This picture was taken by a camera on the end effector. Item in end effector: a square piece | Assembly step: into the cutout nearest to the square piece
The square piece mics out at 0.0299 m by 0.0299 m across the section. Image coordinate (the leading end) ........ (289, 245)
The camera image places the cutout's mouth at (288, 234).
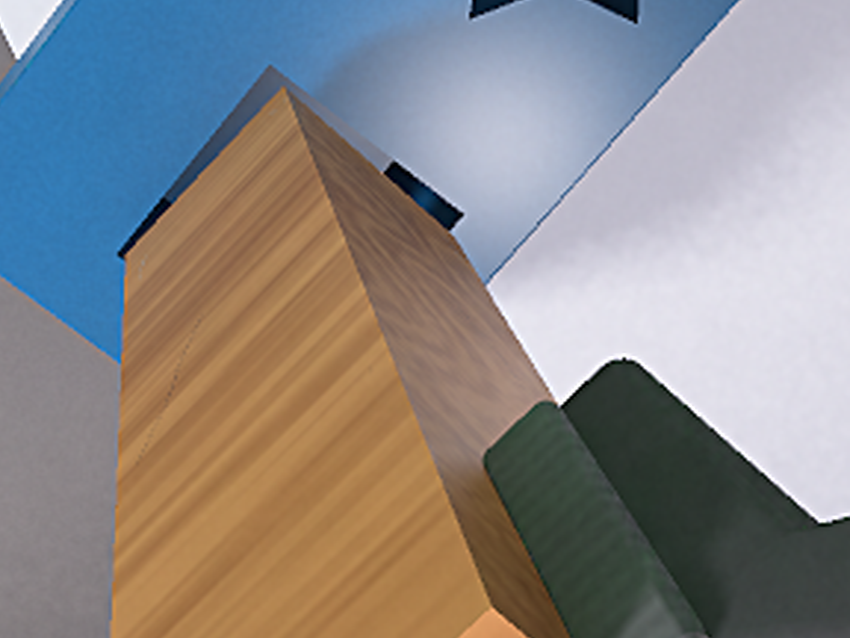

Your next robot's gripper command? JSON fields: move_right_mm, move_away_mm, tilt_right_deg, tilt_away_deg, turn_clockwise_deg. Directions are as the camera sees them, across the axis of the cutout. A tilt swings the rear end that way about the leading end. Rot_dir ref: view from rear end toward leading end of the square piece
{"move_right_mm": 0.2, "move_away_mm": 0.5, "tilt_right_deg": -1, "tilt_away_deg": -1, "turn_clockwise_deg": -4}
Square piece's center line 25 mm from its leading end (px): (307, 312)
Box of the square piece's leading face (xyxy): [125, 85, 454, 397]
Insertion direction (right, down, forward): [0.07, -0.26, 0.96]
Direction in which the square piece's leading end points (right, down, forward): [0.04, -0.28, 0.96]
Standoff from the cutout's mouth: 7 mm
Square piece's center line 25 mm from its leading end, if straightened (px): (302, 308)
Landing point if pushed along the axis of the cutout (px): (285, 231)
